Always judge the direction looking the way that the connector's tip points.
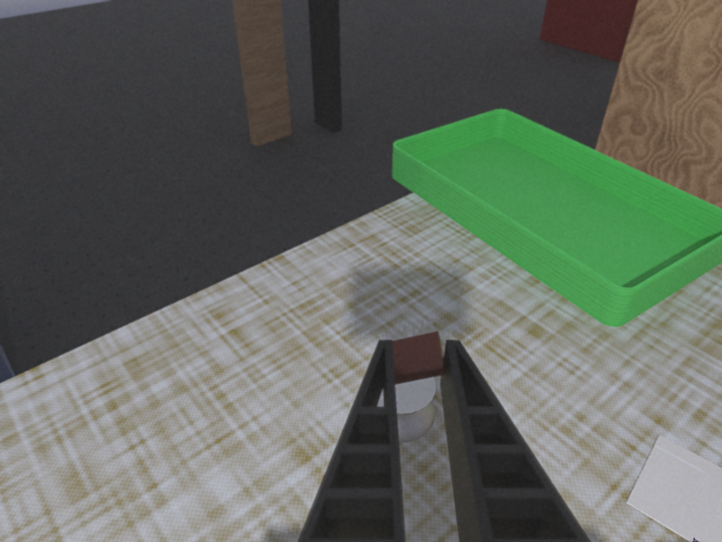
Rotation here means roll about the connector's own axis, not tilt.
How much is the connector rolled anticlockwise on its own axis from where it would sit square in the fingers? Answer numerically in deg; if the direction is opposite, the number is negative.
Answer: 18

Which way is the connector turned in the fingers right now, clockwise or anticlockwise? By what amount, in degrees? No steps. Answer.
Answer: 18 degrees anticlockwise
